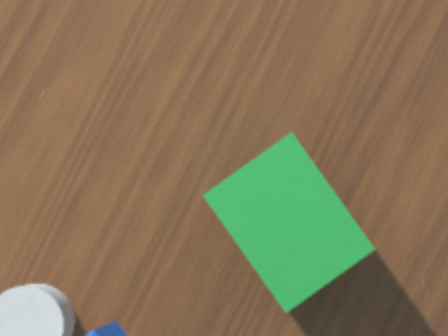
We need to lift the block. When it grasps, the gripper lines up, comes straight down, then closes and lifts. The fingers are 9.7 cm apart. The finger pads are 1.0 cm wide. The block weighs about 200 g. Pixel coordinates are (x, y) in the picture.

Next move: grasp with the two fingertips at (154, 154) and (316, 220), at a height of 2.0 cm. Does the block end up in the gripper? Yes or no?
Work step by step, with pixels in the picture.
Way in: a finger hits the block at (321, 213).
Answer: No
